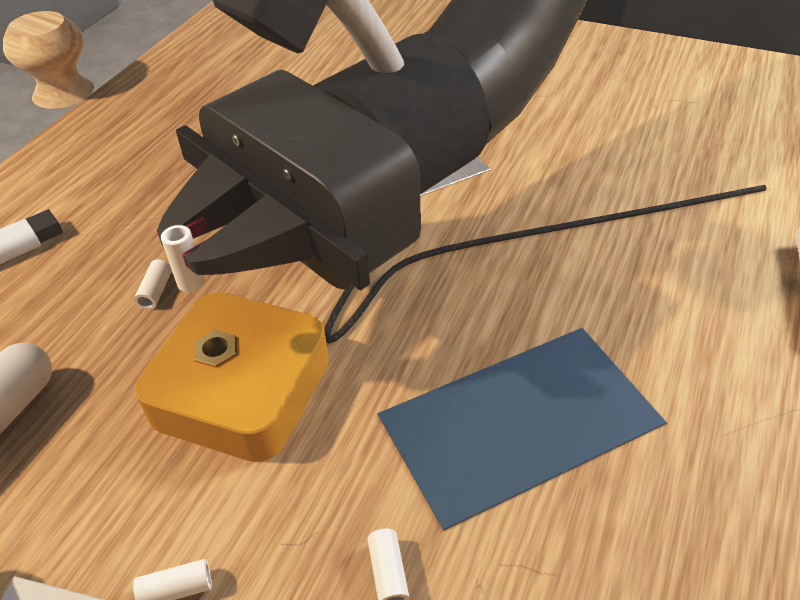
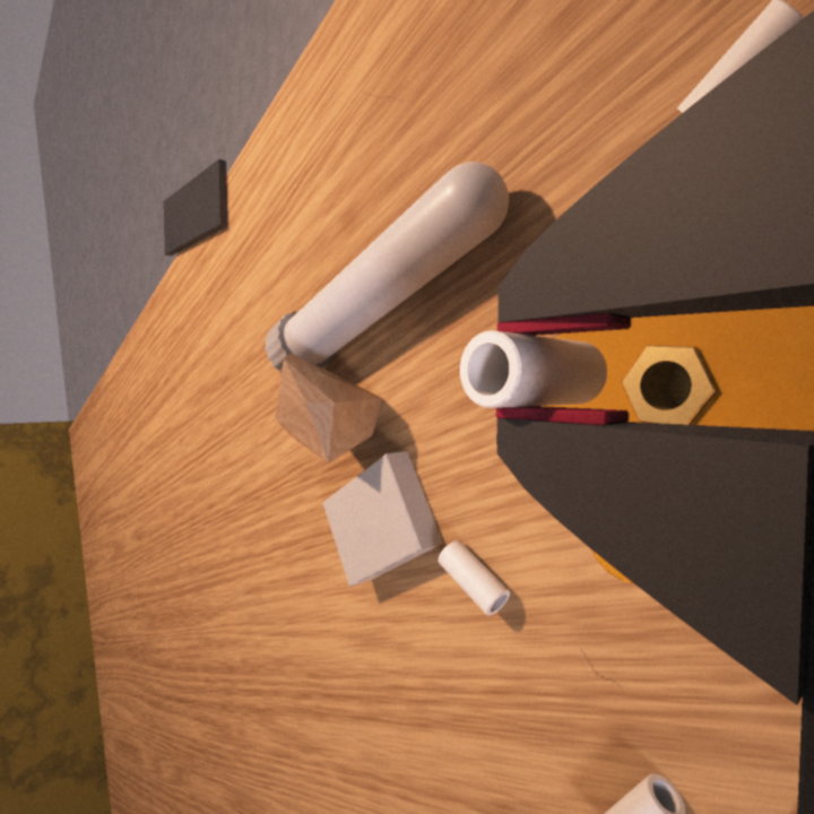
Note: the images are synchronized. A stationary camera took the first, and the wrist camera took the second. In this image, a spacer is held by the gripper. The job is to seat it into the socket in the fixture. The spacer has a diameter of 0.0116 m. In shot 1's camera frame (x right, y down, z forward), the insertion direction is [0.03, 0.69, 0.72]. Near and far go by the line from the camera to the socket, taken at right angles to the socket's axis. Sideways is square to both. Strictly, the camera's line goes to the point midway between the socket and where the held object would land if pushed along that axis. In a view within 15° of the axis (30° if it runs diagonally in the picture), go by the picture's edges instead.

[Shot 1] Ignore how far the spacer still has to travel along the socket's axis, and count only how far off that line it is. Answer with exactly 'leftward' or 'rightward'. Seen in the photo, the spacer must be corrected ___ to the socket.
rightward

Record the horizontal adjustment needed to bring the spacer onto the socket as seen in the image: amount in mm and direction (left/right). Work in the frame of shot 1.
1.0 mm right

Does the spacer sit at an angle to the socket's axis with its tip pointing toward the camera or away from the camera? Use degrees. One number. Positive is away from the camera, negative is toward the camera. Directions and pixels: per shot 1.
0

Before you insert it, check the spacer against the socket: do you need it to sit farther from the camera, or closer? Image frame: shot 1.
Closer

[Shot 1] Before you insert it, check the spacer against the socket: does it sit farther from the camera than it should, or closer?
Farther
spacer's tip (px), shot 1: (191, 282)
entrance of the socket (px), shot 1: (215, 346)
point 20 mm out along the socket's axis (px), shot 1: (205, 317)
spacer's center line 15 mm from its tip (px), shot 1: (182, 255)
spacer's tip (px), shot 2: (577, 373)
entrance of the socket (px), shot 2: (664, 385)
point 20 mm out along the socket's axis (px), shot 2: (627, 385)
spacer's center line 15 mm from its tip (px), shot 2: (530, 371)
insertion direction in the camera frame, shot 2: [0.73, -0.03, 0.68]
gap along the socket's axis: 40.2 mm
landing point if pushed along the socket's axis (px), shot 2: (664, 375)
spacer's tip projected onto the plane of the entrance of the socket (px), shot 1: (211, 344)

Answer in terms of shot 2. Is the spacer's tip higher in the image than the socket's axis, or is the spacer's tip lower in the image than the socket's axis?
higher
